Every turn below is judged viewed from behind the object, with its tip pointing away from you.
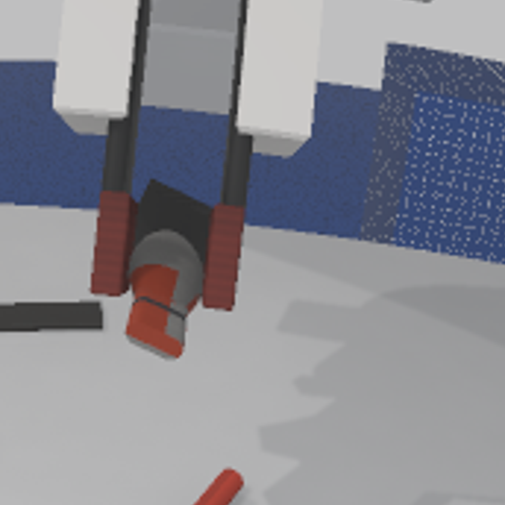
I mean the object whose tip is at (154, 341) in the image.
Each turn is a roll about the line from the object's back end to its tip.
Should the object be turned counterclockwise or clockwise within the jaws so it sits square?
Clockwise
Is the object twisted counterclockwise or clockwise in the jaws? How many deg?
19.7° counterclockwise
